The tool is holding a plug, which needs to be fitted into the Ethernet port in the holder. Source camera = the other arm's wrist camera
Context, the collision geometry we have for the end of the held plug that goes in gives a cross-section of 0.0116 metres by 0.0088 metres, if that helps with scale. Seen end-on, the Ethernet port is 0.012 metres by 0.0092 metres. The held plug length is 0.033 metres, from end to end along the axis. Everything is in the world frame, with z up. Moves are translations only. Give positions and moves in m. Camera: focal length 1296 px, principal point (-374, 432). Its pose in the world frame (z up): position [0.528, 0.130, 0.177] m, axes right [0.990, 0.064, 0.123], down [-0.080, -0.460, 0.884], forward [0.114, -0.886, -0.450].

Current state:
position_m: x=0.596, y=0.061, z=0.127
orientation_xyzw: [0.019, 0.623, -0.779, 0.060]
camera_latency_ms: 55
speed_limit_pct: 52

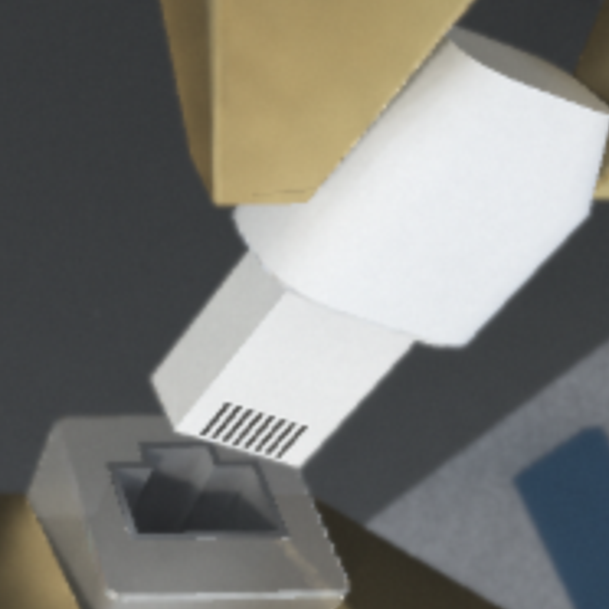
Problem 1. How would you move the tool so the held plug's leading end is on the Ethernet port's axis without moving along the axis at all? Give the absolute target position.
x=0.596, y=0.061, z=0.129
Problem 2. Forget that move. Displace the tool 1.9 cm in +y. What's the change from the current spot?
x=0.000, y=0.019, z=0.000
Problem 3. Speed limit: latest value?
52%
